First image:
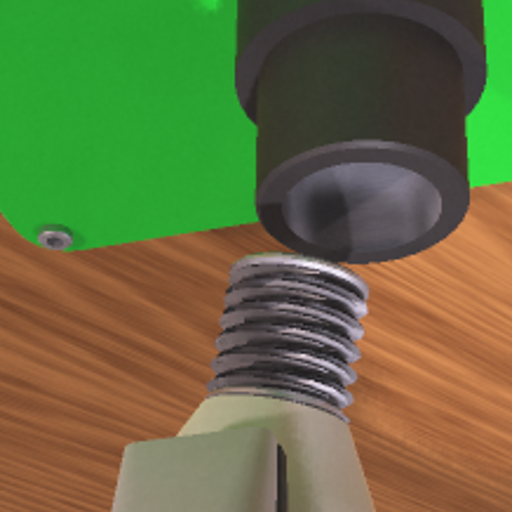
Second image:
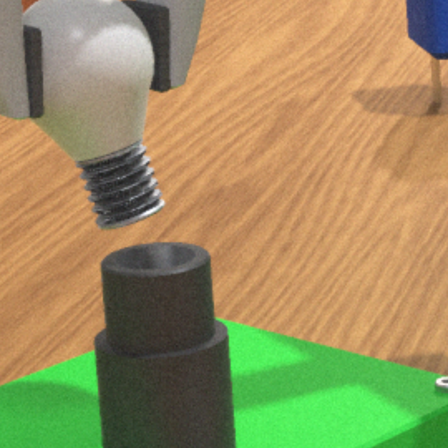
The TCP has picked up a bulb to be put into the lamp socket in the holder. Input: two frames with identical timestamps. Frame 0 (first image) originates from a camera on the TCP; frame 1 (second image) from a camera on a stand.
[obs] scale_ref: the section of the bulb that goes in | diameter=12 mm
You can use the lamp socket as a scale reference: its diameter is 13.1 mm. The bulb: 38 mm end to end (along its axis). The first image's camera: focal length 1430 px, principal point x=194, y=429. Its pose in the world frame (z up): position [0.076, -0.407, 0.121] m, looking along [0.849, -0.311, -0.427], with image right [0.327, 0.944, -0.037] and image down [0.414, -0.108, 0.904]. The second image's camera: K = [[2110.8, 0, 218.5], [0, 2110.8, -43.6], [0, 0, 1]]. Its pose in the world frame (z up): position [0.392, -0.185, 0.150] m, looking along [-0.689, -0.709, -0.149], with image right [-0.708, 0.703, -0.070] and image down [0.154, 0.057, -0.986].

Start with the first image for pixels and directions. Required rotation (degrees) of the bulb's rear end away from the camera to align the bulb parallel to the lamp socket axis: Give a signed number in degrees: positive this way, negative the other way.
-11
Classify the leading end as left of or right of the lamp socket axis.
Left
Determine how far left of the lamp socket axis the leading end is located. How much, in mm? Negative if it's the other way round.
5
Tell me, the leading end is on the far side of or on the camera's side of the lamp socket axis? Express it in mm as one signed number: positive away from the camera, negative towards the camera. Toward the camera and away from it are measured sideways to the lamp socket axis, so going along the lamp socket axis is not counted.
1
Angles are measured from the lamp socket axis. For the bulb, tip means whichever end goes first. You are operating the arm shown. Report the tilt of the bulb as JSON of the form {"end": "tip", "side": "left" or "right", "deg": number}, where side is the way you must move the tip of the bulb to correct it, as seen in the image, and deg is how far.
{"end": "tip", "side": "left", "deg": 10}
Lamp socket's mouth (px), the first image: x=361, y=209
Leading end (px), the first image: x=300, y=277
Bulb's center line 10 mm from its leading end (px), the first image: x=279, y=394
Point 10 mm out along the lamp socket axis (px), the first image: x=363, y=315
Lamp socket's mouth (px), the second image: x=155, y=257
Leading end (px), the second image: x=131, y=216
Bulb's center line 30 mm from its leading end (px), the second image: x=72, y=42
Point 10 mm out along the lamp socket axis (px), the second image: x=150, y=196
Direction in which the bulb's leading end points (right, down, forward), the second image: [0.32, 0.94, 0.10]
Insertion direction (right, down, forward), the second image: [0.07, 0.99, 0.15]
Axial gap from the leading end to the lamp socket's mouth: 6 mm
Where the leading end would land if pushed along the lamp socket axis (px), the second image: x=134, y=251
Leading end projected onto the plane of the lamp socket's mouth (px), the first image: x=300, y=217
